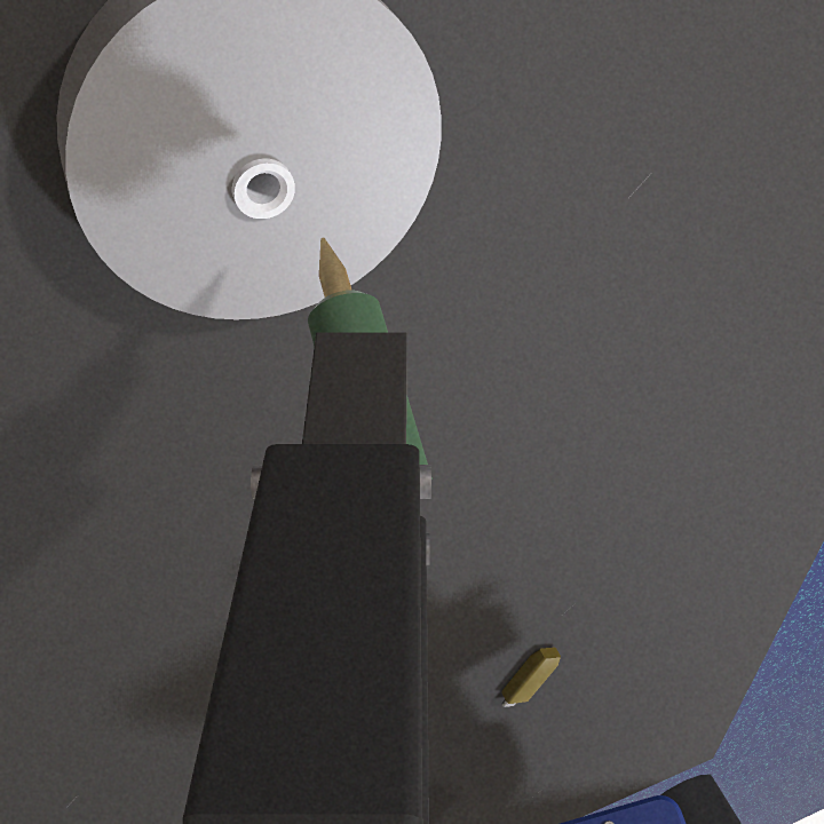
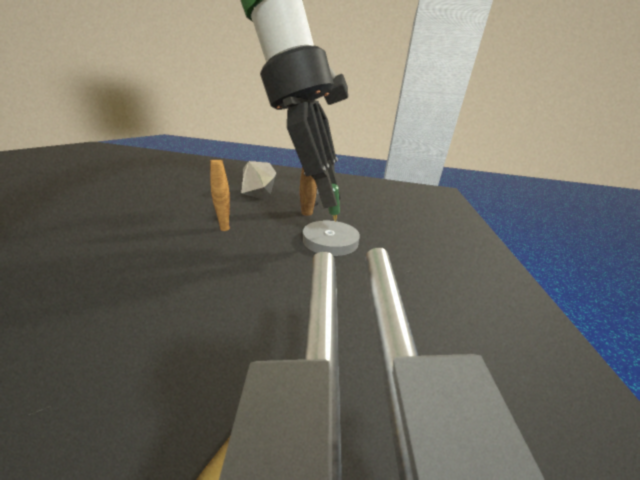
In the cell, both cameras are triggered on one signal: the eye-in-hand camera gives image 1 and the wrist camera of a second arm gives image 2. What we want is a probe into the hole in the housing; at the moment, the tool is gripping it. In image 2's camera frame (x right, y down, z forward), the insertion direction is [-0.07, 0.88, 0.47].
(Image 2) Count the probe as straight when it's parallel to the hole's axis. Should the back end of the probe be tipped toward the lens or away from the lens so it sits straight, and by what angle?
Away from the lens, 19°
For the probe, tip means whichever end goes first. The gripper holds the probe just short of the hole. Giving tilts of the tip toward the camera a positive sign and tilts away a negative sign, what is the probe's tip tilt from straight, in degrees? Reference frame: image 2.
-19°
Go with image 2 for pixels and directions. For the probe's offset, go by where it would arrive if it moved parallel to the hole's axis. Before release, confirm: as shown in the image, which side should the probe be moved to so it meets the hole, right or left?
Left
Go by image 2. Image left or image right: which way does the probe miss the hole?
Image right
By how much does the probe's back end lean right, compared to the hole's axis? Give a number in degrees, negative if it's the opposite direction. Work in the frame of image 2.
-9
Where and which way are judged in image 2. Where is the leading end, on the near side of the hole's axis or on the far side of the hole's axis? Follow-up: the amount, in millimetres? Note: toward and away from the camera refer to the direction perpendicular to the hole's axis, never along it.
near side, 3 mm
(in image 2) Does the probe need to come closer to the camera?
No.
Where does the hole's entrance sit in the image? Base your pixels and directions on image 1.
[265, 191]
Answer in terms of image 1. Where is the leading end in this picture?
[322, 238]
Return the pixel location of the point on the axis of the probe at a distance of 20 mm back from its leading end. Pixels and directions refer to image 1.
[346, 322]
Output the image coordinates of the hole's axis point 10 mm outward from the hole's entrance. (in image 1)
[278, 216]
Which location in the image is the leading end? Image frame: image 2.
[335, 221]
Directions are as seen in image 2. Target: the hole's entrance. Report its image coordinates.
[329, 232]
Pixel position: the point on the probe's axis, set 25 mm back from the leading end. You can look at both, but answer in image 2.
[334, 207]
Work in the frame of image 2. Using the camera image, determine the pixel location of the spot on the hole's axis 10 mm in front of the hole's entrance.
[330, 225]
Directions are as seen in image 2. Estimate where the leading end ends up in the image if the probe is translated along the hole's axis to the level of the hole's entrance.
[334, 233]
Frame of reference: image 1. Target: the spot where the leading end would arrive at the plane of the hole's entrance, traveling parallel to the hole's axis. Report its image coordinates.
[297, 193]
